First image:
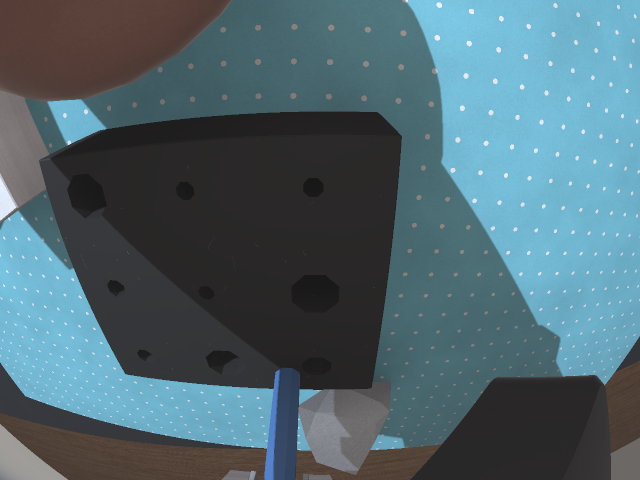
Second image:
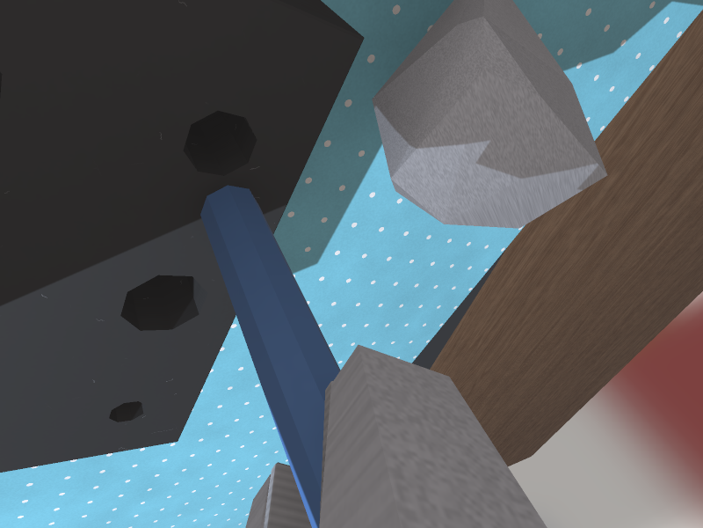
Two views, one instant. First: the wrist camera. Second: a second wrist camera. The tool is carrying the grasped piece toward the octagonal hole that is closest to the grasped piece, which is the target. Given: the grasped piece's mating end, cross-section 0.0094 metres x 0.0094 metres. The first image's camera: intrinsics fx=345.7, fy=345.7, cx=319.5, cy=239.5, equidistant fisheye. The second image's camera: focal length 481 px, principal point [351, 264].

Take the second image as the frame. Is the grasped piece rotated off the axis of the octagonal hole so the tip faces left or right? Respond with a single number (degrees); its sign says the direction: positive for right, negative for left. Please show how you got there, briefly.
Tip at [229, 207]
30 mm back along its center line: [284, 336]
If it were straight, that would be at [289, 337]
The difference has a component of 4.0 px left
At about 7.4 px/mm, that's 4.0 / 7.4 = 0.5 mm
Its rear end leans asin(0.5 / 30) = 1° that way, so its tip points right
=> 1
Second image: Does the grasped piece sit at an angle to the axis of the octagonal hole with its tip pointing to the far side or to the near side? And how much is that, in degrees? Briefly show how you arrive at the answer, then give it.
If it were straight, the grasped piece would be seen about 40° from end-on
It's seen about 39° from end-on
Its rear end leans 40 - 39 = 1° to the near side, so its tip points to the far side
=> Far side, 1°
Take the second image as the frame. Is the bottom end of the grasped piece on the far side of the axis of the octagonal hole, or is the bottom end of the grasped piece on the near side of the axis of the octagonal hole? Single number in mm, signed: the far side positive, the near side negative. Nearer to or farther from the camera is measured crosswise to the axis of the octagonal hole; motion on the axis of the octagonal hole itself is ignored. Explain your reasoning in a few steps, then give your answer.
The second image: tip at [229, 207], octagonal hole at [221, 144]
The first image: tip at [288, 374], octagonal hole at [316, 366]
Let g be the gap along the axis, d the offset away from the second image's camera, and s the offset to the right in the second image
s ≈ -3.3 mm
In the second image it looks 10.0 mm out along the axis: 0.55 g + 0.83 d + 0.03 s = 10.0
In the first image it looks 3.5 mm out along the axis: 0.78 g + 0.41 d + 0.48 s = 3.5
Solving: g = 0.2 mm, d = 12.0 mm
=> 12.0
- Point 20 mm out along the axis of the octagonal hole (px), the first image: [316, 409]
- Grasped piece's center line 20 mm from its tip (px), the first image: [284, 416]
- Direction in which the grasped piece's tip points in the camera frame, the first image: [0.00, -0.47, 0.88]
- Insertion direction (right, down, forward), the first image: [0.00, -0.50, 0.87]
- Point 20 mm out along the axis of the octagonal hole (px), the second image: [261, 222]
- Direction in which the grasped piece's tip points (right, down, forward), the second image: [-0.41, -0.66, 0.63]
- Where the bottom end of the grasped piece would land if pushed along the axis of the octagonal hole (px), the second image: [228, 206]
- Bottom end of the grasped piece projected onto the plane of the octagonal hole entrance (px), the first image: [288, 373]
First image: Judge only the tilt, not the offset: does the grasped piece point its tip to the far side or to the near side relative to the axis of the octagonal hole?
Far side
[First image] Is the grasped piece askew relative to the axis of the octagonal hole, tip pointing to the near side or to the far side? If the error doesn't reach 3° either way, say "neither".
neither
